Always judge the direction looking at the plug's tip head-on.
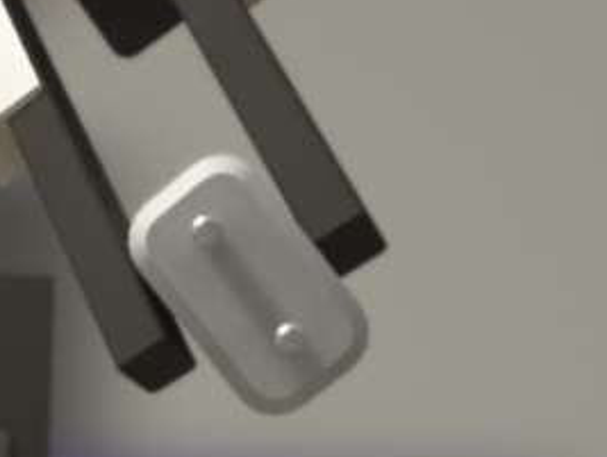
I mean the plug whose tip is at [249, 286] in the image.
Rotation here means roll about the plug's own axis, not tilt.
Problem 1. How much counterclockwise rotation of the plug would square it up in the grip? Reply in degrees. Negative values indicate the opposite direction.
-6

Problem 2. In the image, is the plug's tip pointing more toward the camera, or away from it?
Toward
